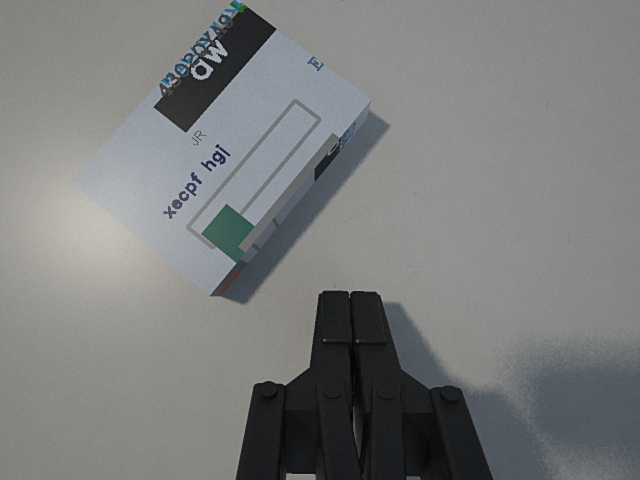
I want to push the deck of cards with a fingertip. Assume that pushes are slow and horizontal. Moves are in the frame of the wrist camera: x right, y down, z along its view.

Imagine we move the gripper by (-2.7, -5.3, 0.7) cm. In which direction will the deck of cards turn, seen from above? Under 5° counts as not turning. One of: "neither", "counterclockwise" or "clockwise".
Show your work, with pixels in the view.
The push goes from (347, 322) to (270, 165).
In the view, it goes mostly up.
The center of mass is at (228, 148).
The push's line passes right of the center of mass.
Pushing up, right of the center of mass, turns it counterclockwise.
Answer: counterclockwise

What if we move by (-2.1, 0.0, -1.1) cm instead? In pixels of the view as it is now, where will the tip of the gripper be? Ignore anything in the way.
(280, 329)

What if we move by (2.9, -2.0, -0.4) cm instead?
(439, 263)

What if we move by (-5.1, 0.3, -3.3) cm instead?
(158, 359)

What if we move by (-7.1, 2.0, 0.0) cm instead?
(132, 381)
